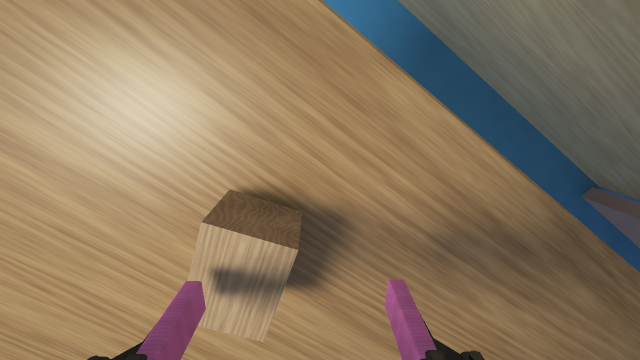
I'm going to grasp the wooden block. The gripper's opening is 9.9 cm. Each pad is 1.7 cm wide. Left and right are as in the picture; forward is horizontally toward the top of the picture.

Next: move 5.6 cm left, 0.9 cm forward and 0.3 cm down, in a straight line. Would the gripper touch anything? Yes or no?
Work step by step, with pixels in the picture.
Path of the gripper's tip: (295, 294) to (192, 278)
Height above the table: 6.3 cm to 6.0 cm
Nothing is in the way.
Answer: No

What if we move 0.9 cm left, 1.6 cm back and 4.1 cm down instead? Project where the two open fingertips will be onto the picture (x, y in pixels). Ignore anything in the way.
(217, 271) and (356, 270)
